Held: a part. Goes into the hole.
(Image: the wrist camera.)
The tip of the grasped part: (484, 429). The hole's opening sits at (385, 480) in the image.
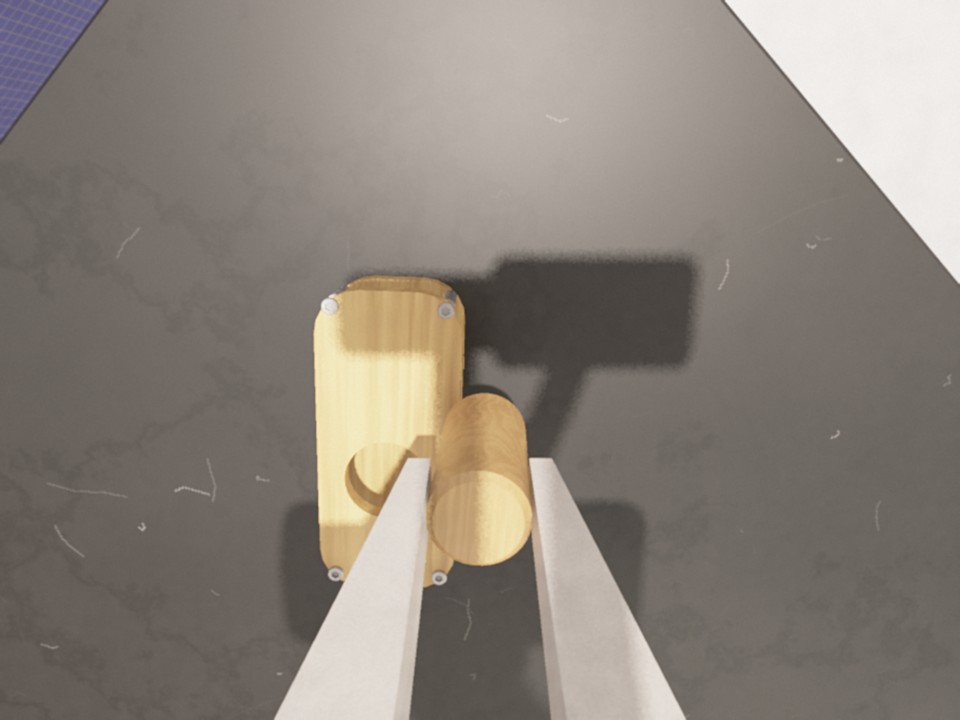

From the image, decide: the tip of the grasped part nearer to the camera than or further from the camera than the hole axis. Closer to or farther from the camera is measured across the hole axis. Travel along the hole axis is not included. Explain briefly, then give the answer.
Leading end at (484, 429), hole at (385, 480)
Gap along the axis ≈ 0.6 mm
Pushed straight in, it lands at (484, 428)
Its miss has a component of 68.0 px nearer to the camera
Scale that way ≈ 2.68 px/mm
Offset = 68.0 / 2.68 = 25.4 mm
=> nearer
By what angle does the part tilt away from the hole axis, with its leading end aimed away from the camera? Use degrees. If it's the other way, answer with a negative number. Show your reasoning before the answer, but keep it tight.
Leading end at (484, 429)
50 mm back along its center line: (479, 503)
If it were straight, that would be at (484, 498)
The difference has a component of 5.7 px further from the camera
At about 3.39 px/mm, that's 5.7 / 3.39 = 1.7 mm
Its rear end leans asin(1.7 / 50) = 2° that way, so its leading end points nearer to the camera
=> -2
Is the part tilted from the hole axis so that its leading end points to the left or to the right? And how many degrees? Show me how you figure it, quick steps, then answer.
Leading end at (484, 429)
50 mm back along its center line: (479, 503)
If it were straight, that would be at (484, 498)
The difference has a component of 3.6 px to the left
At about 3.73 px/mm, that's 3.6 / 3.73 = 1.0 mm
Its rear end leans asin(1.0 / 50) = 1° that way, so its leading end points to the right
=> 1 deg right
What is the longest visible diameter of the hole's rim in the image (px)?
83
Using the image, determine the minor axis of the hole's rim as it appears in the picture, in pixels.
74
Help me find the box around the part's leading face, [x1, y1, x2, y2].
[450, 397, 519, 460]
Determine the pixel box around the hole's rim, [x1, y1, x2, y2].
[344, 442, 426, 517]
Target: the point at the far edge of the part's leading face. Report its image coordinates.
(478, 460)
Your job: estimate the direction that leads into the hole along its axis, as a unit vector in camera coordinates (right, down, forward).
[0.01, -0.27, 0.96]
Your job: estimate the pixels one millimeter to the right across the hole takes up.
2.9
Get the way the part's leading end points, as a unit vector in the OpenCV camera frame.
[0.03, -0.30, 0.95]
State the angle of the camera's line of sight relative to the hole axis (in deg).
27
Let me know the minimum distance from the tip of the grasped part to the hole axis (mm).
39.5
